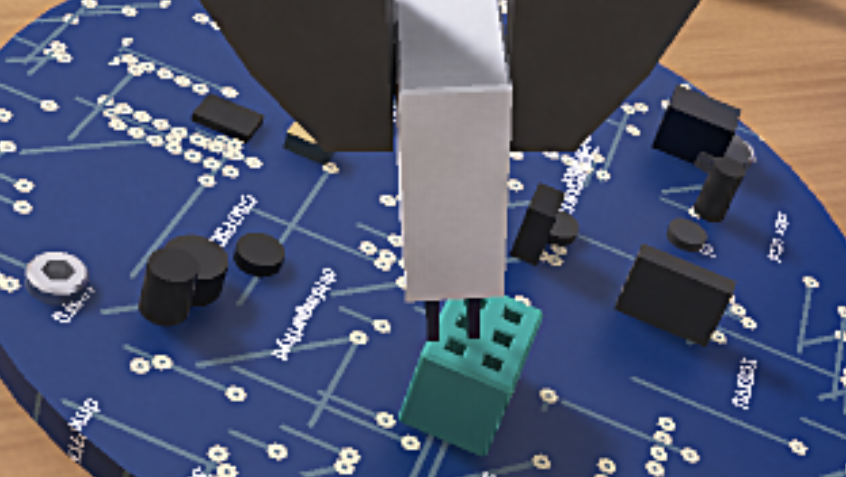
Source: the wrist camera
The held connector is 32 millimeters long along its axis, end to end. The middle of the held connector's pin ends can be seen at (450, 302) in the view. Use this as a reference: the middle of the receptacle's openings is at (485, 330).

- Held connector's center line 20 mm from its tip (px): (450, 146)
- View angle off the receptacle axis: 50 degrees
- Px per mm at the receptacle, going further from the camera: 7.2
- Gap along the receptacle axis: 4 mm
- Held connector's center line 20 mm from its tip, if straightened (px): (516, 122)
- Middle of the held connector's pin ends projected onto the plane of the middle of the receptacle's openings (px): (437, 336)
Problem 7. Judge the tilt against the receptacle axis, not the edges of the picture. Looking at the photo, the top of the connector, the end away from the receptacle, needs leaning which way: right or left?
right
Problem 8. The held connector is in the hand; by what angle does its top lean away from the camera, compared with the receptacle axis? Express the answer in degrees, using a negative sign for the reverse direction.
-15
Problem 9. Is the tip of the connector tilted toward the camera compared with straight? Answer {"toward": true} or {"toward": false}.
{"toward": false}
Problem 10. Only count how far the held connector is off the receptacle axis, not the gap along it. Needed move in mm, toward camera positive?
-3 mm
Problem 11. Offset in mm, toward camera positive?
3 mm
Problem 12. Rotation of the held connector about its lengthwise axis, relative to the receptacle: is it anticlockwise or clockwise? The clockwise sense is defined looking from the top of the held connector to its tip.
Anticlockwise
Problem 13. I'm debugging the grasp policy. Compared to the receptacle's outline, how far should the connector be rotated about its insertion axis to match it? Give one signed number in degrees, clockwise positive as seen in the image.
22°
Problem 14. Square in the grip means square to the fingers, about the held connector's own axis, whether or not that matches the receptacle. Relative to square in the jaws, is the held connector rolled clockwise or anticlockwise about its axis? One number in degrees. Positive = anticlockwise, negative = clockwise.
4
